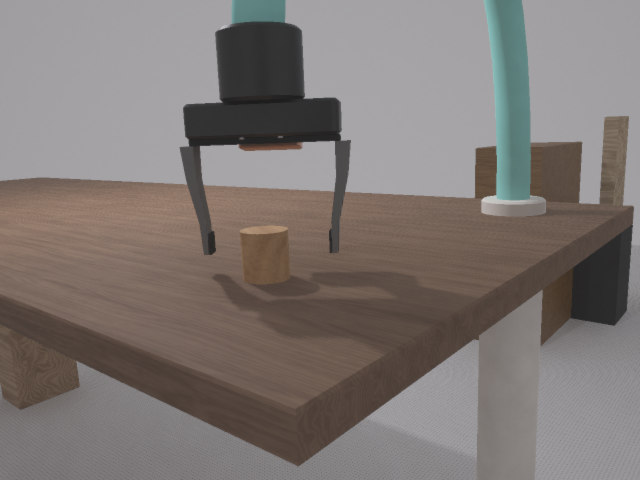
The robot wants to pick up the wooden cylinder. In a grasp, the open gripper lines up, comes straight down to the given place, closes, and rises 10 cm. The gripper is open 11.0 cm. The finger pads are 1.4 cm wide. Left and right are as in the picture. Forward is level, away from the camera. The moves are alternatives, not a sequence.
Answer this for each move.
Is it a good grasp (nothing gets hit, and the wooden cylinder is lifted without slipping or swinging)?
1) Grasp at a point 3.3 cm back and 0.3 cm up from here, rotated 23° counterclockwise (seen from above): Yes.
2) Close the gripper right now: No.
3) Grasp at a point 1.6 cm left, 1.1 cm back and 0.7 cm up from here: Yes.
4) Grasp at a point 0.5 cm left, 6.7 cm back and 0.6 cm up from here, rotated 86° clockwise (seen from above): No.
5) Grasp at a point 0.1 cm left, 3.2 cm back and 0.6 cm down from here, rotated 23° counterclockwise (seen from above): Yes.
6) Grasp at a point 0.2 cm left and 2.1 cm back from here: Yes.
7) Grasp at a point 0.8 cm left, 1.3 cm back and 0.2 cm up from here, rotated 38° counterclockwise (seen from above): Yes.
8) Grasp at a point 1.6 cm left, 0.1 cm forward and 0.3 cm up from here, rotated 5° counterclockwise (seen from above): No.
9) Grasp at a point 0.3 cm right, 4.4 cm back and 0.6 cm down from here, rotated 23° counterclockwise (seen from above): No.
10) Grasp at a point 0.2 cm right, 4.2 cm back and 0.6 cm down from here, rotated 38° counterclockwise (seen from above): No.
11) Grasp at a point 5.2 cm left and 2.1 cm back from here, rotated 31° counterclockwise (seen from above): No.
